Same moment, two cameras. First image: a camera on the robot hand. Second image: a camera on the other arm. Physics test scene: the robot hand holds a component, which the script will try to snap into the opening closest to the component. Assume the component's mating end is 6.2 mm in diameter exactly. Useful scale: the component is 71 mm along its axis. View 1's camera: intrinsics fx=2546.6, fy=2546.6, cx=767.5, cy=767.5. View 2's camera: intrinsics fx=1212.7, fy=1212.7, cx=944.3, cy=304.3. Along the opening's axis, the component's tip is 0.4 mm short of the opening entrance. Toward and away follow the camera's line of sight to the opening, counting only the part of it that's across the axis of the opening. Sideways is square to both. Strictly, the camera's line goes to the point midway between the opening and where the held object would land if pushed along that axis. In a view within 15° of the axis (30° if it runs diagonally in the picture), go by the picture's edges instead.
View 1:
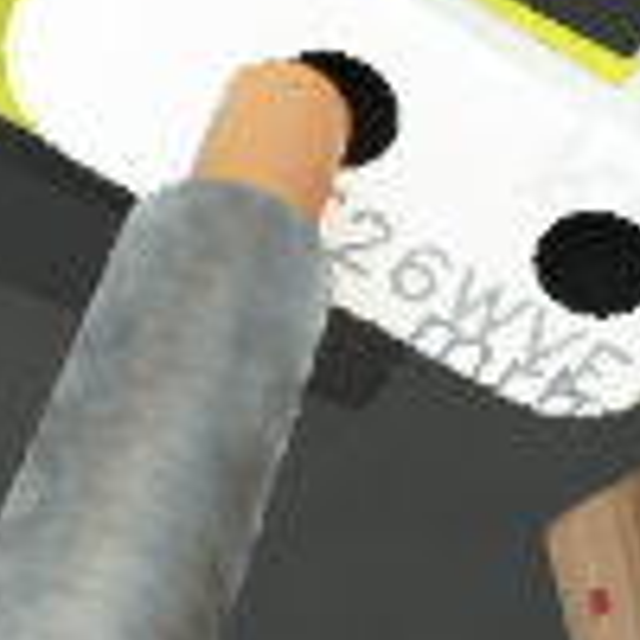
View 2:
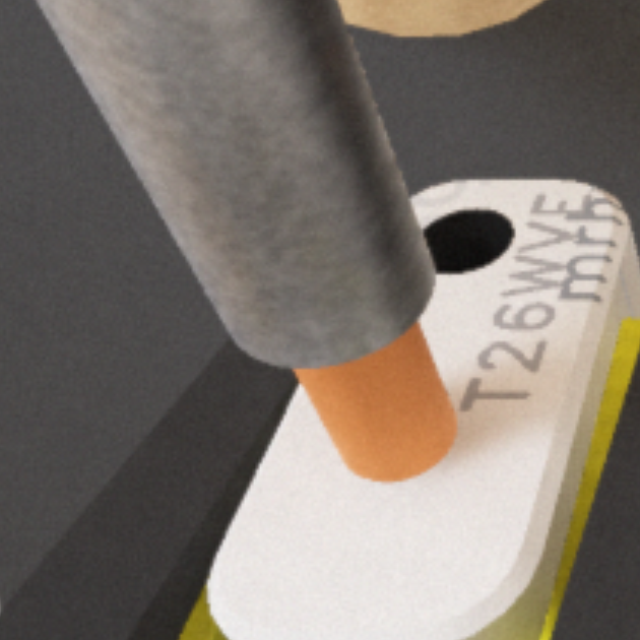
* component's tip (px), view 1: (286, 113)
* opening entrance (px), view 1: (332, 110)
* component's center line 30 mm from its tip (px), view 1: (125, 543)
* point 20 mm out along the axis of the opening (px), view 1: (268, 369)
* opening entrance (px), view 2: (391, 417)
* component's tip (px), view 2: (400, 438)
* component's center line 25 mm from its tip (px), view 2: (233, 78)
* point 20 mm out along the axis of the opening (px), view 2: (248, 139)
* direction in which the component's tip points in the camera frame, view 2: [-0.06, 0.67, 0.74]
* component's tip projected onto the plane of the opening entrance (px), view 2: (402, 442)
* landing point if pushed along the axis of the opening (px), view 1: (287, 109)

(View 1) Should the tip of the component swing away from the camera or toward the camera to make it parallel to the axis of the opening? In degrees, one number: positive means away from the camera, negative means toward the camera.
3

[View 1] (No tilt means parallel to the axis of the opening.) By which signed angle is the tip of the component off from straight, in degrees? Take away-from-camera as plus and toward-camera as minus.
-3°

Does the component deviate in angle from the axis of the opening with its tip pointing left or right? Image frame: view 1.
right

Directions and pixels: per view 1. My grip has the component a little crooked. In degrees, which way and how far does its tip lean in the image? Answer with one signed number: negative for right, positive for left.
-3°

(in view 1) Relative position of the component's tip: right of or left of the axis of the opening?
left

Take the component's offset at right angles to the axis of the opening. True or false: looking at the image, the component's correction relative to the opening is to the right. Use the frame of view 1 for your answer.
True

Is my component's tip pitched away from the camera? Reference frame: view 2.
Yes.

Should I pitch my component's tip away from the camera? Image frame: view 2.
No.
